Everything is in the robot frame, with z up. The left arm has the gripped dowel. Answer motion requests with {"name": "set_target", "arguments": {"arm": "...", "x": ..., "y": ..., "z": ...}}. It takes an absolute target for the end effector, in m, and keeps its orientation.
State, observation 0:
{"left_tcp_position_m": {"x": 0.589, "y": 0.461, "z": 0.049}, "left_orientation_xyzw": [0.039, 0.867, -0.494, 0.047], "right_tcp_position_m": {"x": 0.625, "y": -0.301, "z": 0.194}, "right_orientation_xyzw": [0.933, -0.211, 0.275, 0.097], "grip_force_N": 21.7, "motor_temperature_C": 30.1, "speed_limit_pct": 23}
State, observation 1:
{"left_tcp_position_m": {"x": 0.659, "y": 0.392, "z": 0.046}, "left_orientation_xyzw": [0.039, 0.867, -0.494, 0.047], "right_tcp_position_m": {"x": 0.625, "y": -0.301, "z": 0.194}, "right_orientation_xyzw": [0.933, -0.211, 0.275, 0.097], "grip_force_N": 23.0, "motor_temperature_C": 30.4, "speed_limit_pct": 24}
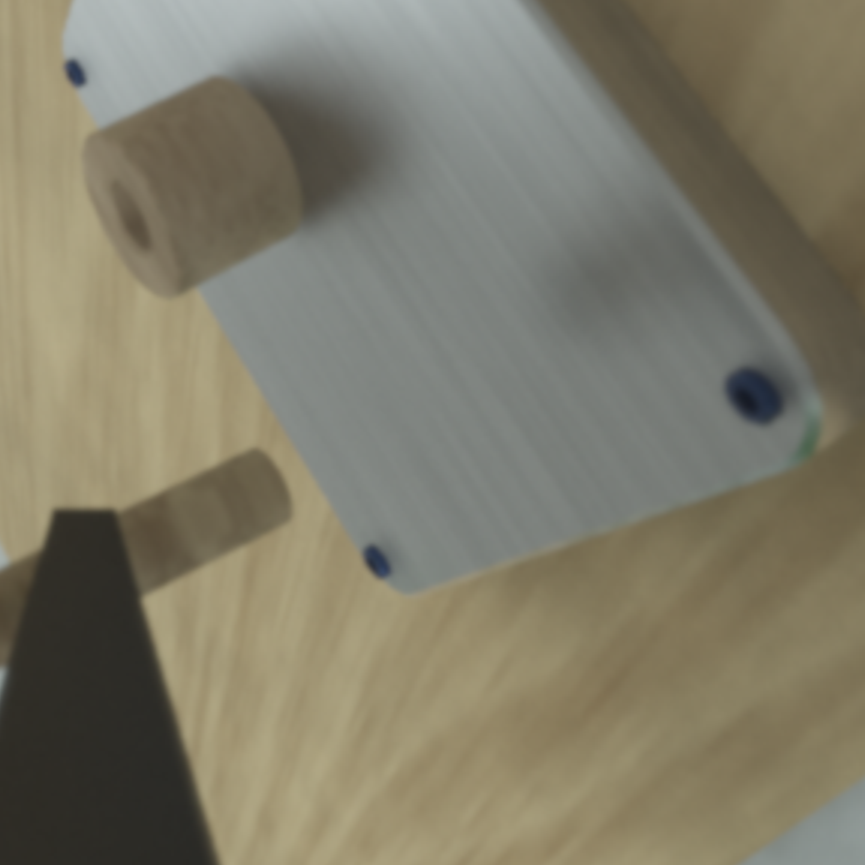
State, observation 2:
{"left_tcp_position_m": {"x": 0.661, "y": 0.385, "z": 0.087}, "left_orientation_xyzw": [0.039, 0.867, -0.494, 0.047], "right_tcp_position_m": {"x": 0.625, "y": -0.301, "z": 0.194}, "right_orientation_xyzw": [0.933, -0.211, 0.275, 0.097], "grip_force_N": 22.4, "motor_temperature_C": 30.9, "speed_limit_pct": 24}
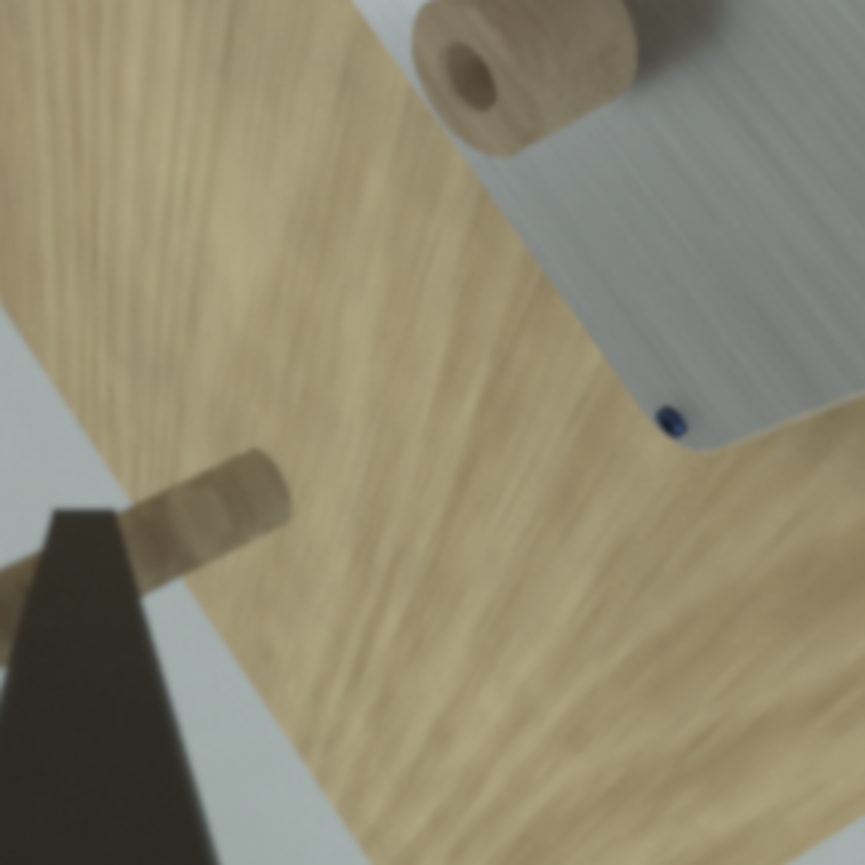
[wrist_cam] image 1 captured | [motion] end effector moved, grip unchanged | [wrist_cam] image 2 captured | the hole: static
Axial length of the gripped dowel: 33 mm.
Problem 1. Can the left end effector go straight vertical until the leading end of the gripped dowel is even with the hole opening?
{"name": "set_target", "arguments": {"arm": "left", "x": 0.661, "y": 0.385, "z": 0.043}}
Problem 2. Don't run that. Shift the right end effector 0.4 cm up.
{"name": "set_target", "arguments": {"arm": "right", "x": 0.625, "y": -0.301, "z": 0.198}}
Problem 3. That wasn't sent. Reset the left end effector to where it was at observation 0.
{"name": "set_target", "arguments": {"arm": "left", "x": 0.589, "y": 0.461, "z": 0.049}}
